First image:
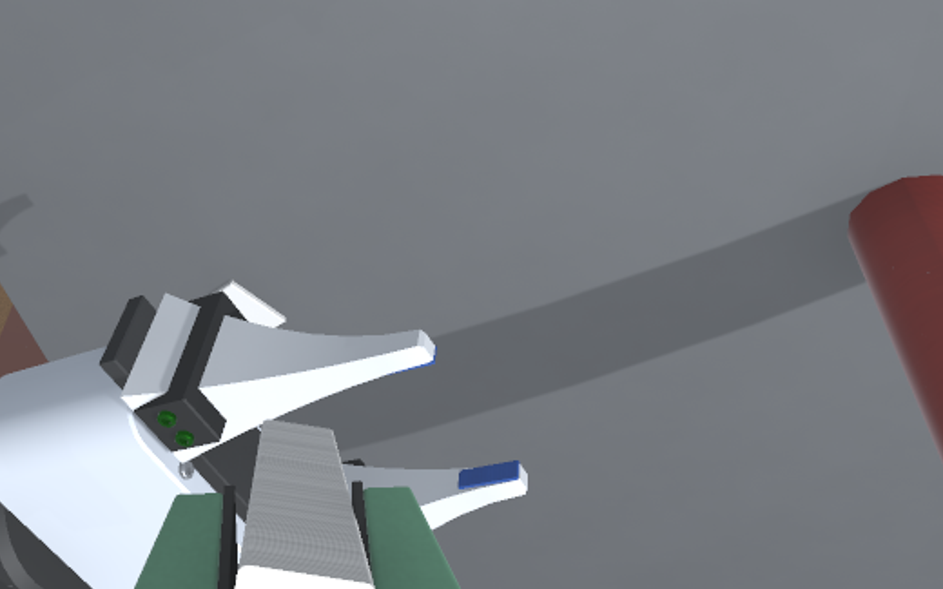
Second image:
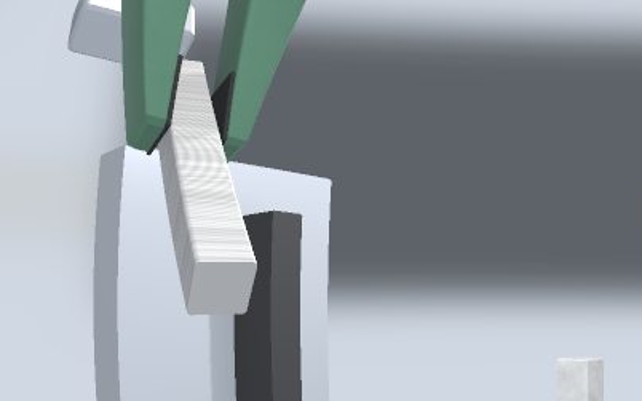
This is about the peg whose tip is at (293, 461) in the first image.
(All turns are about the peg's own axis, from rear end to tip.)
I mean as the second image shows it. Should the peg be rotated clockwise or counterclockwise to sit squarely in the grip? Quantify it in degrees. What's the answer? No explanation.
Clockwise, 10.0°
